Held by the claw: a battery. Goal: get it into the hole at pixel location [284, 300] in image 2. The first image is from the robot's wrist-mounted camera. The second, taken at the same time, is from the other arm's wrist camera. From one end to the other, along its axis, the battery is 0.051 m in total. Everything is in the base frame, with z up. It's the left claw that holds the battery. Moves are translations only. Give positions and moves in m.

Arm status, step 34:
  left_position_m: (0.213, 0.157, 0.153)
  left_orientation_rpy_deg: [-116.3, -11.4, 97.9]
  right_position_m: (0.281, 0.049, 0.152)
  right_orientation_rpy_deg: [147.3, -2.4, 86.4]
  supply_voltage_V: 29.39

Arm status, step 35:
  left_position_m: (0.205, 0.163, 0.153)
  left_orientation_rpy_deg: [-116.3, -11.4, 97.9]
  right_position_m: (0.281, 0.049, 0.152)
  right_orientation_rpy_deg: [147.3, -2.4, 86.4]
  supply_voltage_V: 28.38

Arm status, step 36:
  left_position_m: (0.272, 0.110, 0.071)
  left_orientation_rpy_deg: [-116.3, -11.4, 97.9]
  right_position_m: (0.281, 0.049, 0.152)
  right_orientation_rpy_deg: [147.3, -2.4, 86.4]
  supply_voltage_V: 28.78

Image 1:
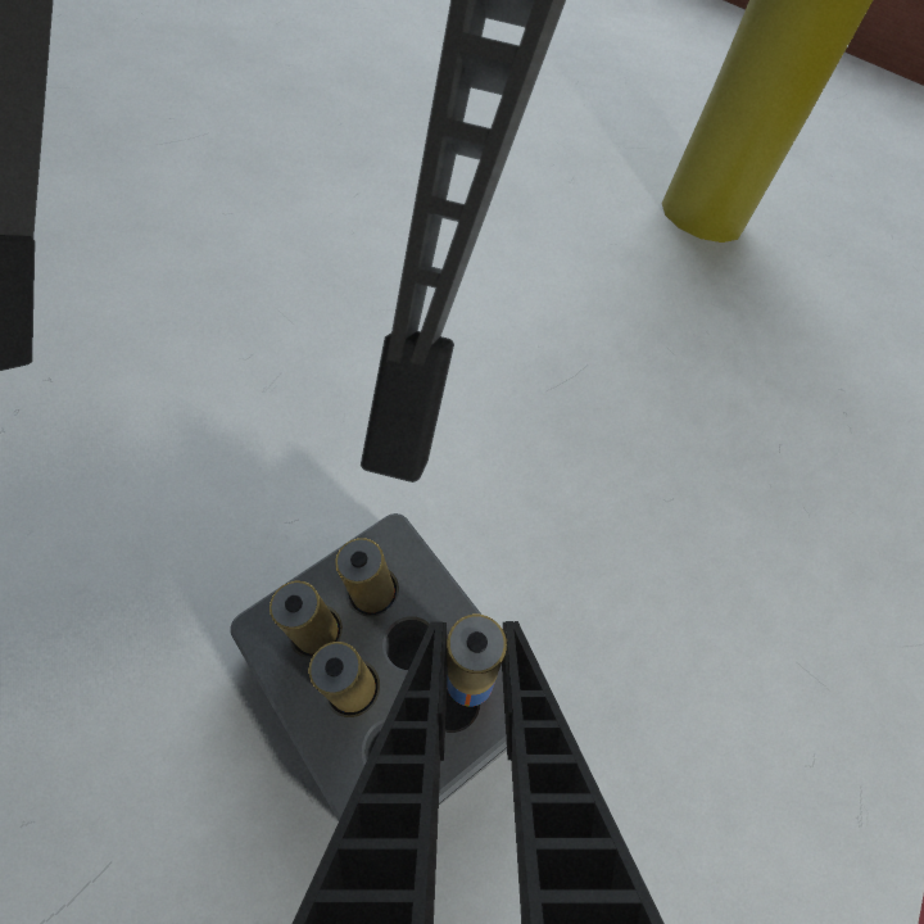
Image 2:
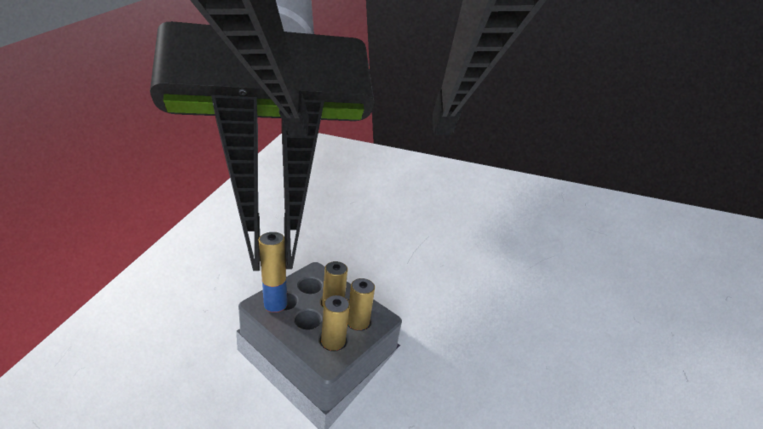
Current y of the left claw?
0.110
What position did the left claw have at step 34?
(0.213, 0.157, 0.153)
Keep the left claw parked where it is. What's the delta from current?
(0.000, 0.000, 0.000)
